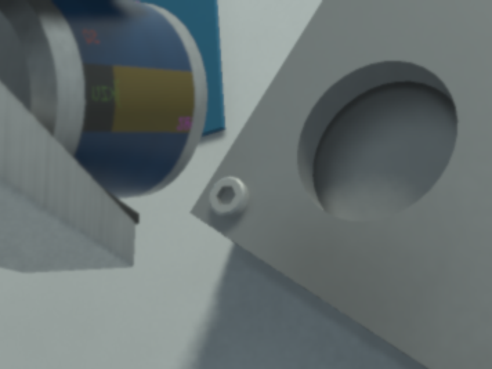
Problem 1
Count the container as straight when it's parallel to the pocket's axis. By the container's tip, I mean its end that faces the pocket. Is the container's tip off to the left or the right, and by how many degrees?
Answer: The right, 11.6°
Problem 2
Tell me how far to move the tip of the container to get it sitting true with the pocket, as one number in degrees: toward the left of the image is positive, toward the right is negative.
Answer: 11.6°
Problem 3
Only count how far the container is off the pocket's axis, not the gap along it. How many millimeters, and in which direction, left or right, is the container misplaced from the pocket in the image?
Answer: 21.3 mm, left
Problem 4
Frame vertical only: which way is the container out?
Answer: Toward the bottom
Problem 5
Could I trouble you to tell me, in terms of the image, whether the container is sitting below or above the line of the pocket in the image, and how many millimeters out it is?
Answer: Below, 3.3 mm
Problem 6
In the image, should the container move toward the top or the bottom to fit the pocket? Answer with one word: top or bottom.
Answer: top
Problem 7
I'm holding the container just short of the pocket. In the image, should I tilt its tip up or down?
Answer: Down
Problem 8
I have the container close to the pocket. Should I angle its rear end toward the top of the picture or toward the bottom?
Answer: Top
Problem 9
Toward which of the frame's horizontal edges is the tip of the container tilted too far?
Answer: Toward the top edge
